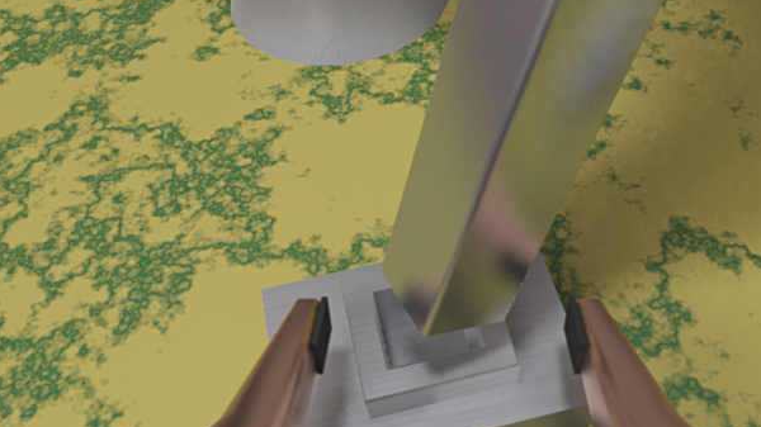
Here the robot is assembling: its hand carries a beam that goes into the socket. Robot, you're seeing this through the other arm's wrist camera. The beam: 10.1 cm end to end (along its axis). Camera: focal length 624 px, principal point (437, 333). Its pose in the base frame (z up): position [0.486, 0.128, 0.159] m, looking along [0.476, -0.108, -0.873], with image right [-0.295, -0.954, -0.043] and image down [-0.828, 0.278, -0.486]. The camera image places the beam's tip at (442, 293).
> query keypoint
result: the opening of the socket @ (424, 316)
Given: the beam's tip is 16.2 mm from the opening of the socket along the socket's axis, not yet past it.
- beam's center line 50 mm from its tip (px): (537, 50)
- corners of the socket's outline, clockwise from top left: (372, 290), (457, 270), (480, 344), (389, 366)
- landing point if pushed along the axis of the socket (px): (445, 332)
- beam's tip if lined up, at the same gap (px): (420, 276)

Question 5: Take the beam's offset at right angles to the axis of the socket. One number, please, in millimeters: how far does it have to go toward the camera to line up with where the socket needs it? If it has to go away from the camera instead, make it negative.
-5 mm

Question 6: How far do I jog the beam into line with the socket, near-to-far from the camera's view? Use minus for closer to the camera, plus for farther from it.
+5 mm

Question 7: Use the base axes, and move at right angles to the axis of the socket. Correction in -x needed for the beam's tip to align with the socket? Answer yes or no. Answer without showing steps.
no

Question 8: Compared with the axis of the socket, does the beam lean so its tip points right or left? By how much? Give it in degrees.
left, 20°

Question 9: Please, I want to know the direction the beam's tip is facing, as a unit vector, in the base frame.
[-0.16, 0.38, -0.91]

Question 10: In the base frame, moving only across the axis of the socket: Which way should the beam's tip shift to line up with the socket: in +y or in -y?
+y

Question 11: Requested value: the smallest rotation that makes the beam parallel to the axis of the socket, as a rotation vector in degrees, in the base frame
[-22, -9, 0]

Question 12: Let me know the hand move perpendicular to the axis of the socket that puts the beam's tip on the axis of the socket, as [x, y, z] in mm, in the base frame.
[5.5, 3.2, 0.0]

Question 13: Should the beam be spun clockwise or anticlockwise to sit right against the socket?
clockwise

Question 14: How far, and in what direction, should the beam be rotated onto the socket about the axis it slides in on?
13 degrees clockwise

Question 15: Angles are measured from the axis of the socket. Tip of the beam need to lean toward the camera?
No

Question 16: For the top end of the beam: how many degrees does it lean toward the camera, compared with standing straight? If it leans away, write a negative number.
-15°
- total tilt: 24°
